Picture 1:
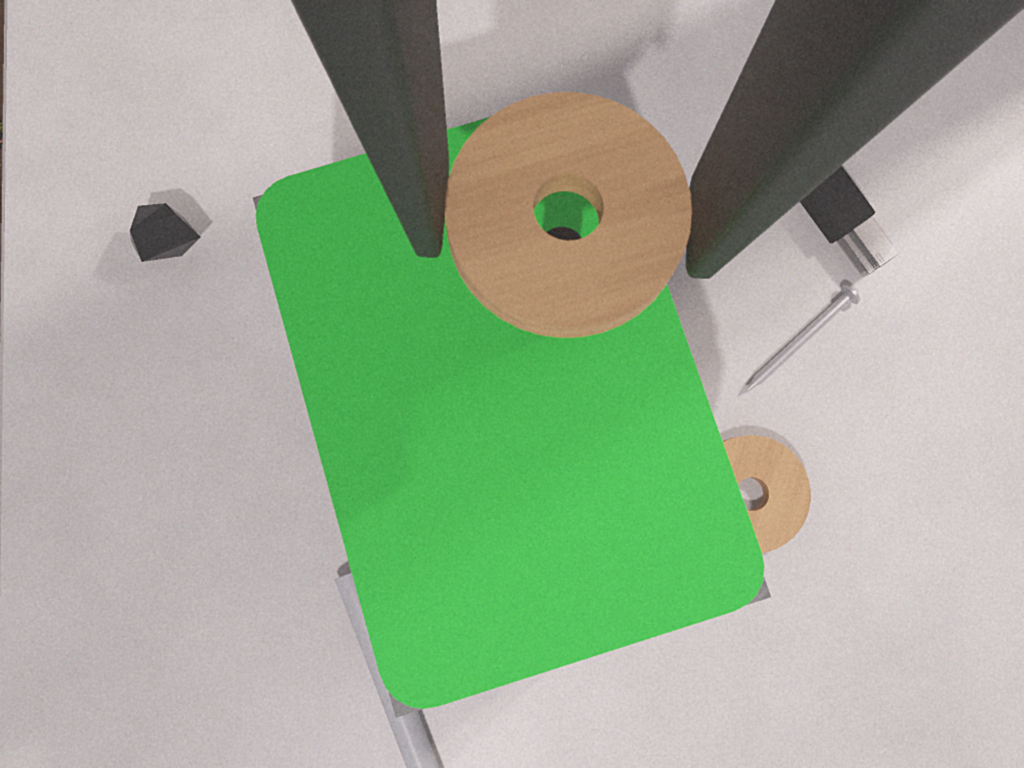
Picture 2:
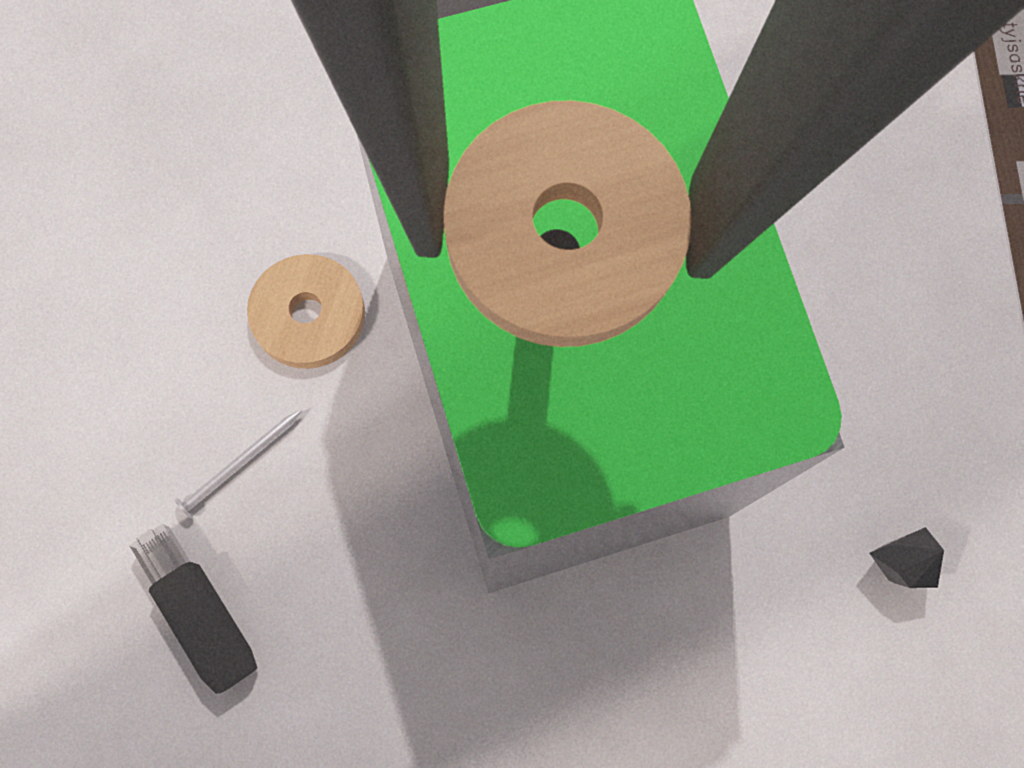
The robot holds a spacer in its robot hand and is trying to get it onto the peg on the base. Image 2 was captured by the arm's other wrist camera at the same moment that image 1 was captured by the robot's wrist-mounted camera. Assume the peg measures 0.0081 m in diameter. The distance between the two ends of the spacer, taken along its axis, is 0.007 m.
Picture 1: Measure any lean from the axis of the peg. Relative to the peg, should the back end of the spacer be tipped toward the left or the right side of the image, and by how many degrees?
Toward the left side, 1.9 degrees
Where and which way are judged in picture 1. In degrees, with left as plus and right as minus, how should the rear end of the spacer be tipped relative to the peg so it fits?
+1.9°
